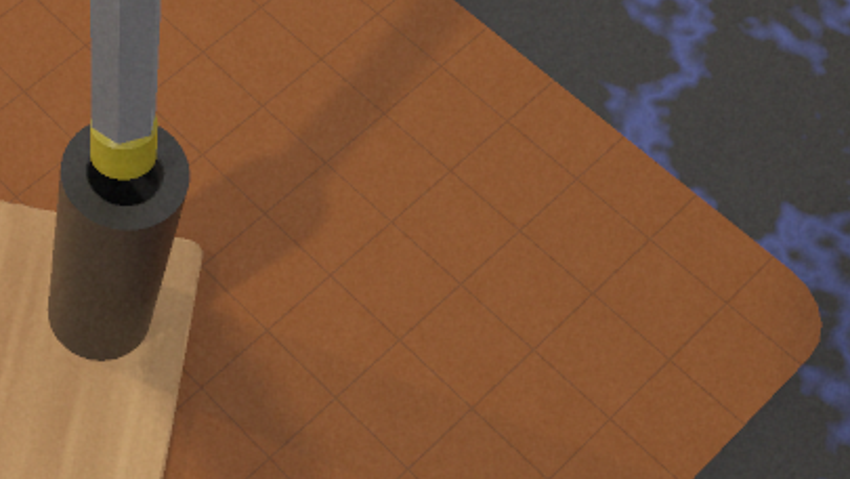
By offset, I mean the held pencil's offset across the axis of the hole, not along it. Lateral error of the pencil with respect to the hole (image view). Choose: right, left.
Left
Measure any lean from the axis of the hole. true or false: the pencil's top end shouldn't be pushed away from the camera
true
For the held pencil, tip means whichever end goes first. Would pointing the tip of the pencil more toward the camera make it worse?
Yes
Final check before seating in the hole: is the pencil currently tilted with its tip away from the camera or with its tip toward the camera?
It is tilted with its tip 11° toward the camera.
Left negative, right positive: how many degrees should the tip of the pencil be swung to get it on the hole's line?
-6°
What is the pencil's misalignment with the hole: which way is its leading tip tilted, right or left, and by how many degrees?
Right, 6 degrees
